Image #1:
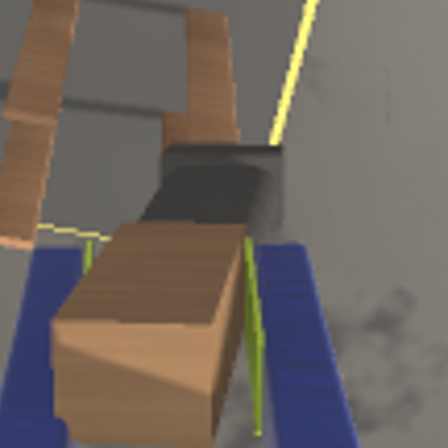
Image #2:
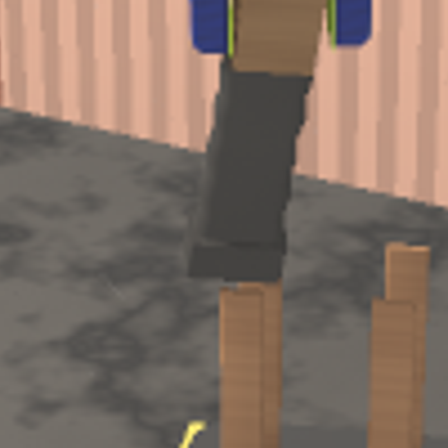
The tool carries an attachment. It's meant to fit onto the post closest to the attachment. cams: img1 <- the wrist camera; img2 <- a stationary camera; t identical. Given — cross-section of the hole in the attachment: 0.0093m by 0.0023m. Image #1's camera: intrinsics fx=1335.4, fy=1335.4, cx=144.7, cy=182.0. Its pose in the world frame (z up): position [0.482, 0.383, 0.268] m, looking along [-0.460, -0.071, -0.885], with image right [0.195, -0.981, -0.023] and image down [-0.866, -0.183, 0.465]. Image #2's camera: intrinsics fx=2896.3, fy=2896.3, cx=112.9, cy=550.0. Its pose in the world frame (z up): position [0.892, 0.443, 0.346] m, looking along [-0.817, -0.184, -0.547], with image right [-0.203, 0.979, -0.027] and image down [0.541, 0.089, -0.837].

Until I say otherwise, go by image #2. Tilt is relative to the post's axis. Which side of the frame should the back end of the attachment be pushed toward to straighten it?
Left
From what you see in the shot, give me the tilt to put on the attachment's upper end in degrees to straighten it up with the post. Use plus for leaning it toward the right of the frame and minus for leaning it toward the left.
-8°
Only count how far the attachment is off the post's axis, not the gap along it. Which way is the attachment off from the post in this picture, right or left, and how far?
Left, 2.0 mm
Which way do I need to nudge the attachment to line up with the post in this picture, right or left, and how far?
Right, 2.0 mm
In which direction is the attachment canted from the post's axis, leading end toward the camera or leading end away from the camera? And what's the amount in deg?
away, 15°
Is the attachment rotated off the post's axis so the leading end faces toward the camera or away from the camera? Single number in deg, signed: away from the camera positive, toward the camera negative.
15
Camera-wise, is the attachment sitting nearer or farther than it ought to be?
farther
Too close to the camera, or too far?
Too far.
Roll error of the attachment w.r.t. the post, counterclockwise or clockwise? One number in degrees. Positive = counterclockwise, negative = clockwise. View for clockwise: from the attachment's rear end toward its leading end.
14
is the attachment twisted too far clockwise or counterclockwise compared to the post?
counterclockwise
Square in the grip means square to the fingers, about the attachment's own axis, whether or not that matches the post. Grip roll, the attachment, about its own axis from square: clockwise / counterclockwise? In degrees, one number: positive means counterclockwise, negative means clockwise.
0
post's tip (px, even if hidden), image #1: (213, 152)
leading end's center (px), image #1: (225, 180)
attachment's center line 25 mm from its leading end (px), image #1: (209, 216)
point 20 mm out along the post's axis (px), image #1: (216, 212)
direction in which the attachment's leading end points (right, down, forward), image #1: [0.15, -0.21, 0.97]
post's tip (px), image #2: (241, 290)
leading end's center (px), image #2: (231, 262)
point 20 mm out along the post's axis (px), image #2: (241, 200)
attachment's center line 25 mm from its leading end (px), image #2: (249, 166)
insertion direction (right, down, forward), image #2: [0.03, 0.84, 0.55]
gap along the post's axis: 5.3 mm
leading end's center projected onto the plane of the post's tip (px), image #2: (231, 285)
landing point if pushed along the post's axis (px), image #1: (224, 165)
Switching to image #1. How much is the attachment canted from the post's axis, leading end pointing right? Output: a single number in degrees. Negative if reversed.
6
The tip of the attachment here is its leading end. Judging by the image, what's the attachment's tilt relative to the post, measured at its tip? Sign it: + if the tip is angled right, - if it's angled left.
6°
